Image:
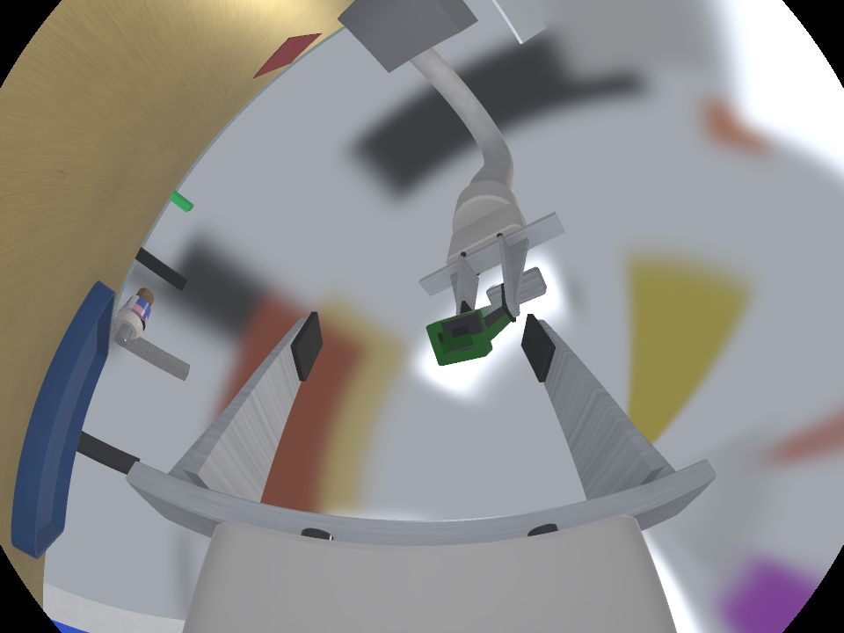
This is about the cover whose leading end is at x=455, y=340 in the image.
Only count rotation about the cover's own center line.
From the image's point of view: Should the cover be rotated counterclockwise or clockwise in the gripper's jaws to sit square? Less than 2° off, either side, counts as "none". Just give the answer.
counterclockwise

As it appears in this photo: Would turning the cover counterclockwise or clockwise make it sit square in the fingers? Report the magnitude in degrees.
5° counterclockwise

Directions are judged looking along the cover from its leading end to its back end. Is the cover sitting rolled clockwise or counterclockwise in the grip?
clockwise
